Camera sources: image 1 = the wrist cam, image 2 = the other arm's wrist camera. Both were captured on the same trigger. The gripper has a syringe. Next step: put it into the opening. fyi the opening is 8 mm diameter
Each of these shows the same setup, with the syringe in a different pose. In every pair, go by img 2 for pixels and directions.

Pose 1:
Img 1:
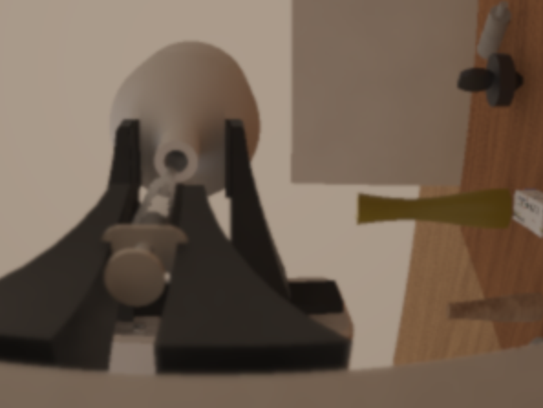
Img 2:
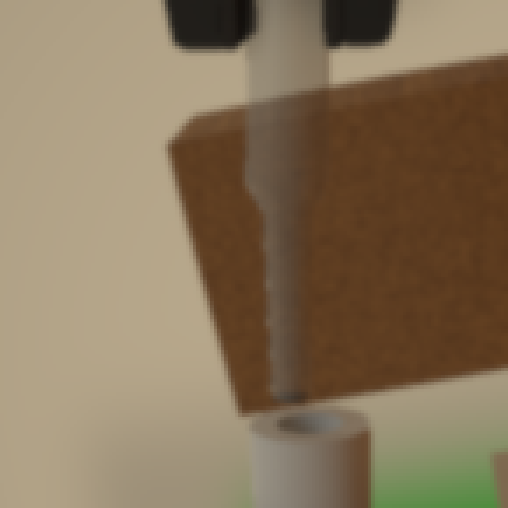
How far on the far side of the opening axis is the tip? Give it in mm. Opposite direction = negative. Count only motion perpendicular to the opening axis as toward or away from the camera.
-2.8

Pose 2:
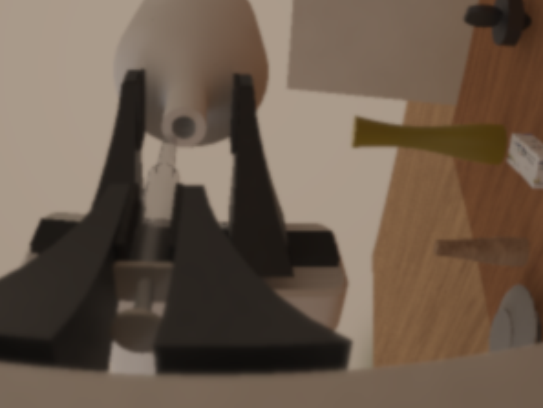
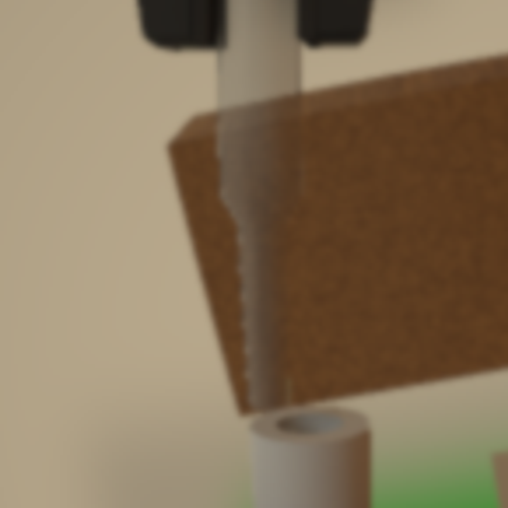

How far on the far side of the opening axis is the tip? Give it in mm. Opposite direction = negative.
-2.8

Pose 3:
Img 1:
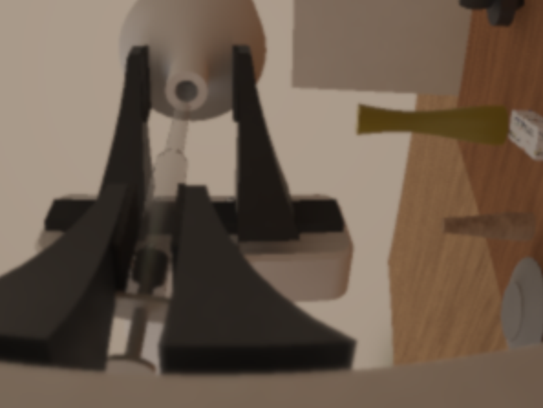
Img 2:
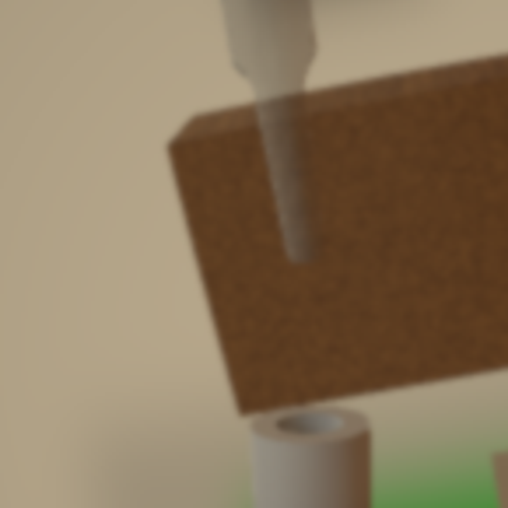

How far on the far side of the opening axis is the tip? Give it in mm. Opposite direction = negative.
1.8
